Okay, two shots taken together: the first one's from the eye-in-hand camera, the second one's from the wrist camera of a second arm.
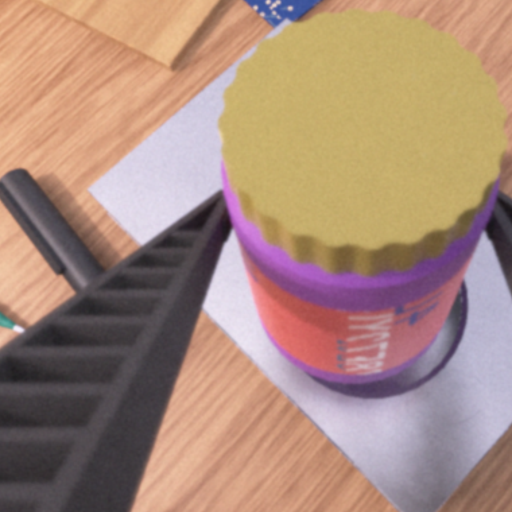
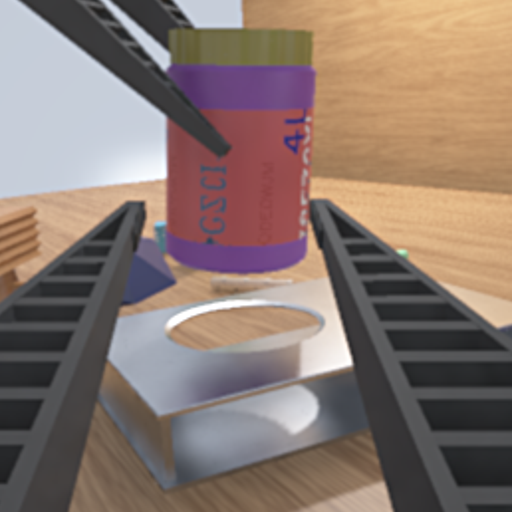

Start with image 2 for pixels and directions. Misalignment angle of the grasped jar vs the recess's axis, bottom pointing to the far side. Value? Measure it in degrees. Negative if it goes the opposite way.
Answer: 4
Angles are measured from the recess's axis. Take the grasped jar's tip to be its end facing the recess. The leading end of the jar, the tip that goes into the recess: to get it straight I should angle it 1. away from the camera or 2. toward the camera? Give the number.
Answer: 2
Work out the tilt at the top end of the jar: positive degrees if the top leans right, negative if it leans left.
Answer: +5°
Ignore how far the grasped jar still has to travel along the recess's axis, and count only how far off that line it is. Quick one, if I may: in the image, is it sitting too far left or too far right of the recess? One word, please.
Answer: left
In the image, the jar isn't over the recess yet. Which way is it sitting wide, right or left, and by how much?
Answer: Left, 1.4 mm
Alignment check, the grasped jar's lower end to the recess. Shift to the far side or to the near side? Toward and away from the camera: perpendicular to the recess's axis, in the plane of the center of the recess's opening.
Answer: near side
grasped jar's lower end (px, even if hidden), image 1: (351, 289)
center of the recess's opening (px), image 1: (370, 299)
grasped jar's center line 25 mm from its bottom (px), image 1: (353, 253)
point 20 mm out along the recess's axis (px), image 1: (371, 282)
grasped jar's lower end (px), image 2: (235, 254)
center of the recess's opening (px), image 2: (244, 323)
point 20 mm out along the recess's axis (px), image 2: (240, 274)
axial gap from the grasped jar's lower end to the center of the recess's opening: 26.6 mm
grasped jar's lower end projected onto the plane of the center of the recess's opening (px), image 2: (240, 318)
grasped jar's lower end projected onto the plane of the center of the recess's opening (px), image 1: (352, 310)
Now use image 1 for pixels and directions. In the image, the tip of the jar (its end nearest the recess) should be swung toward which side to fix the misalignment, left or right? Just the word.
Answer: right
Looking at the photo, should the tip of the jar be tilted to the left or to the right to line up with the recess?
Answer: To the right.
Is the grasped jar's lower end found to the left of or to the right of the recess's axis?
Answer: left
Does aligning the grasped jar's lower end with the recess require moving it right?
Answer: yes
